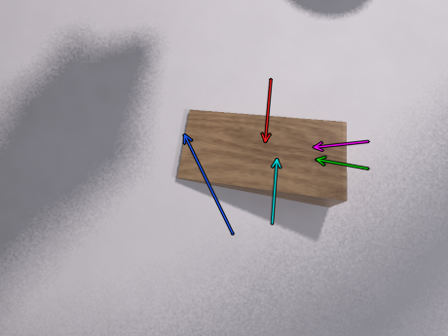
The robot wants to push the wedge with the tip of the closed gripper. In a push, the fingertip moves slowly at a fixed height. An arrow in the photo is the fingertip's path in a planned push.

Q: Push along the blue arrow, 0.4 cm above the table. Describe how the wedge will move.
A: It slides, and turns clockwise by about 25° (seen from above).
